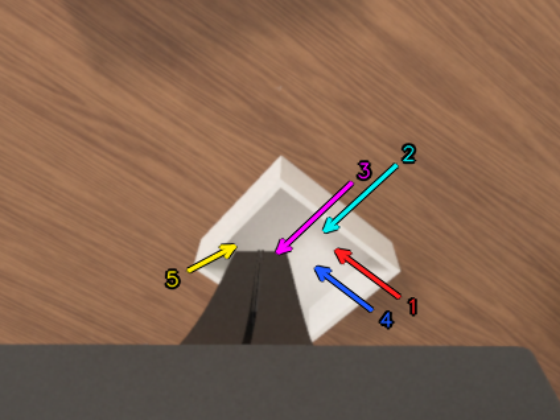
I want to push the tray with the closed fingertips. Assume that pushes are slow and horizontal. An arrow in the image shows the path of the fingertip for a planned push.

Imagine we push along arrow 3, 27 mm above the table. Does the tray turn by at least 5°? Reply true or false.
true
